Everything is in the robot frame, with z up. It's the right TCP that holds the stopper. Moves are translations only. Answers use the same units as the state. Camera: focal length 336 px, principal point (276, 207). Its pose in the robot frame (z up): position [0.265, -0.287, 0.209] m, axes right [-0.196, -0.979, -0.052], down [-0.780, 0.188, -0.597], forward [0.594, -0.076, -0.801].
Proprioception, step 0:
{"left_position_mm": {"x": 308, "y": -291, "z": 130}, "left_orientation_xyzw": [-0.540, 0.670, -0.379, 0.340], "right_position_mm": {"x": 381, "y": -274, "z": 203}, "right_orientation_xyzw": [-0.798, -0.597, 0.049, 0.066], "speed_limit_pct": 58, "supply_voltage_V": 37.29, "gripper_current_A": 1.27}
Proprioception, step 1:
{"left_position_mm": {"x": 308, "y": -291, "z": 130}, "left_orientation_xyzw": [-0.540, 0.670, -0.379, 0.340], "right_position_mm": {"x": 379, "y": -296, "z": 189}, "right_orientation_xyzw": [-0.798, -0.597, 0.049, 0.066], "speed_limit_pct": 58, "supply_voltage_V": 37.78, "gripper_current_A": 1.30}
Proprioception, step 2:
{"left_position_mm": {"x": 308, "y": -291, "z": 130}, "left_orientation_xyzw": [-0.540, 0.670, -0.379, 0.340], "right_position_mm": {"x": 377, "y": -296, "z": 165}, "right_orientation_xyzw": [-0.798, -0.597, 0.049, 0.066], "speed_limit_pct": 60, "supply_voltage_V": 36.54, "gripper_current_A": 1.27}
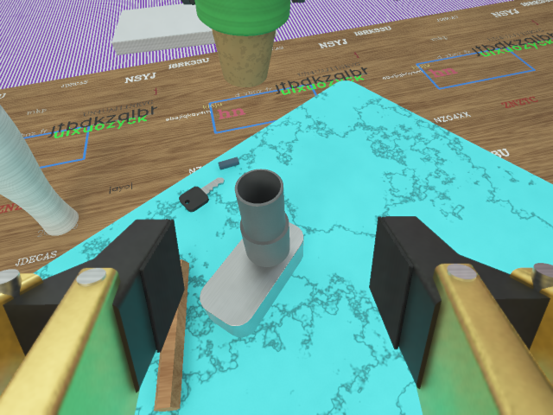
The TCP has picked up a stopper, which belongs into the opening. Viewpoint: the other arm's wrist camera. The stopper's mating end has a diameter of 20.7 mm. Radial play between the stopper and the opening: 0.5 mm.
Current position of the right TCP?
{"x": 377, "y": -296, "z": 165}
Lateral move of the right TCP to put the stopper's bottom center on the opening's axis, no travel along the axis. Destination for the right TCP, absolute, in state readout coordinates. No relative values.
{"x": 373, "y": -295, "z": 165}
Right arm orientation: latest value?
[-0.798, -0.597, 0.049, 0.066]
